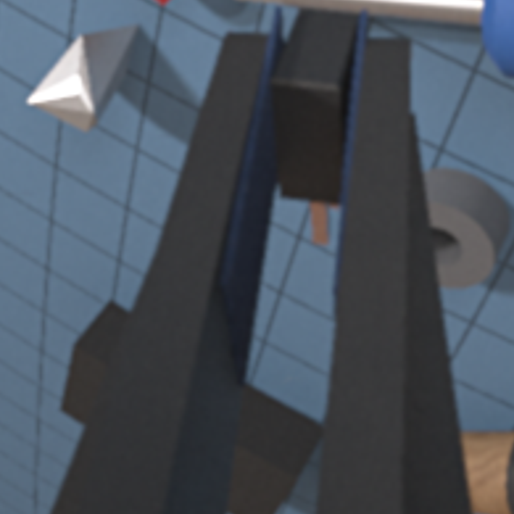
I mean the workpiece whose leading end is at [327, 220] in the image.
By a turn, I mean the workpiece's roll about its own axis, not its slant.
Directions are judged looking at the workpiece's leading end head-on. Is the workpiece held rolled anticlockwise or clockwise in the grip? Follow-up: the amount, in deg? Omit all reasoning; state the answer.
anticlockwise, 7°
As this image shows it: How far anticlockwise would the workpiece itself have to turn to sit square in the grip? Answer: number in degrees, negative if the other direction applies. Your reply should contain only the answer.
7
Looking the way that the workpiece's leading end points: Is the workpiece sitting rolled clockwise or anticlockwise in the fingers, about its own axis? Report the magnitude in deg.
clockwise, 7°
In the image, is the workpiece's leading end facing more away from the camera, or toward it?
away
